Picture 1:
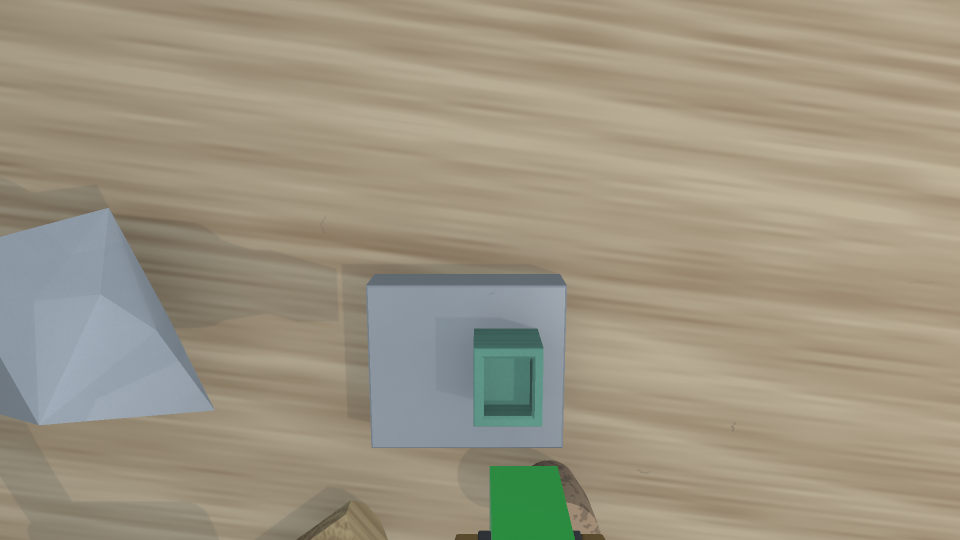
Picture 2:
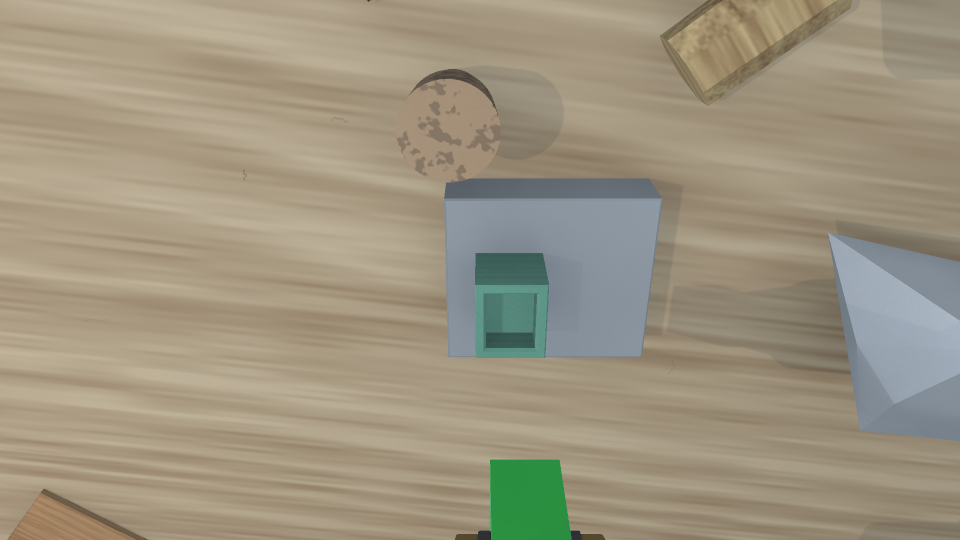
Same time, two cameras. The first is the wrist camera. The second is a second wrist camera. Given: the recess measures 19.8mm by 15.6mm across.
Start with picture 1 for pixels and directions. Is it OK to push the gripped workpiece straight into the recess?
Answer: Yes. It's lined up and straight, so slide it straight in.
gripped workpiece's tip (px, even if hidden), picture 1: (522, 503)
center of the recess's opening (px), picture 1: (508, 388)
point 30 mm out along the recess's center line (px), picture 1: (512, 427)
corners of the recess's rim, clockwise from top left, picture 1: (484, 359), (532, 359), (531, 416), (484, 416)
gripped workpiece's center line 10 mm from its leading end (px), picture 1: (525, 530)
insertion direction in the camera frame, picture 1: [0.00, -0.19, 0.98]
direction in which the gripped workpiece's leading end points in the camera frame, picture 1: [0.00, -0.19, 0.98]
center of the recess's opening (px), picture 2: (511, 323)
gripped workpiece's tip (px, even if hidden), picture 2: (523, 490)
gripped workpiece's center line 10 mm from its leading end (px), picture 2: (526, 526)
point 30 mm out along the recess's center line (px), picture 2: (515, 380)
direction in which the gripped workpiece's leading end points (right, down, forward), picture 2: [0.00, -0.45, 0.89]
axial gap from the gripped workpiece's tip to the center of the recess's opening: 69.7 mm
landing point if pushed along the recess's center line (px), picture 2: (510, 323)
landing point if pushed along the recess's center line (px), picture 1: (509, 387)
